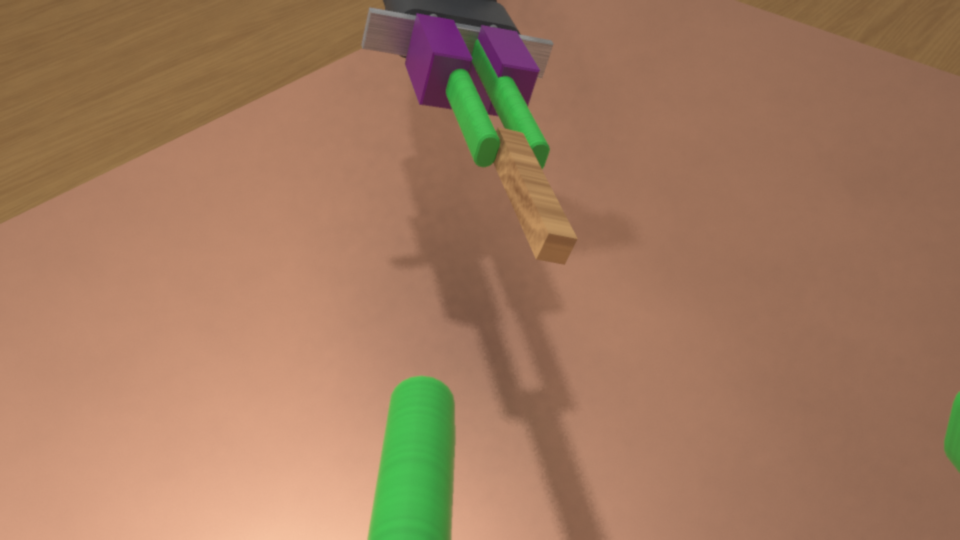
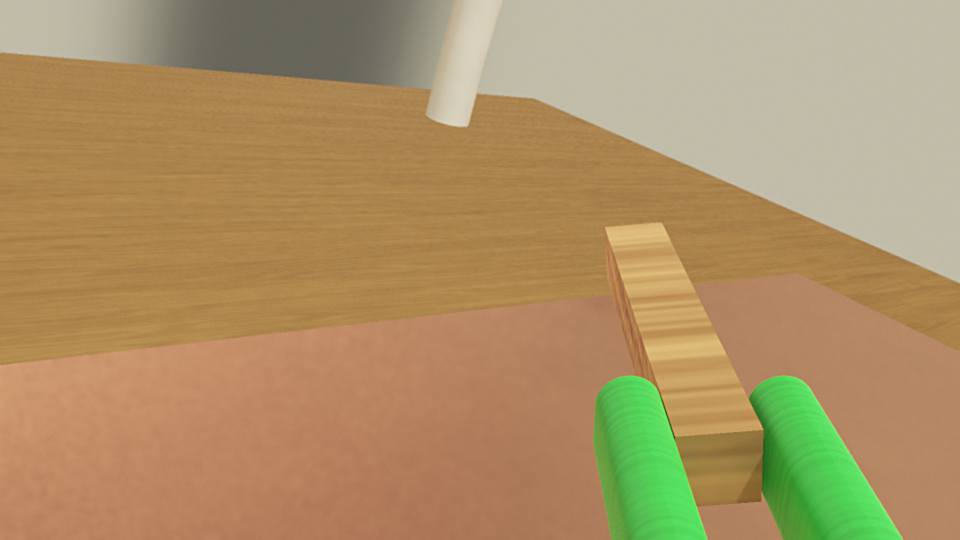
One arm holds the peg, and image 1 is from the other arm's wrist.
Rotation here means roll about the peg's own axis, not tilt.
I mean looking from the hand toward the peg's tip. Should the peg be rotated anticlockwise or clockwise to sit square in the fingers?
Clockwise
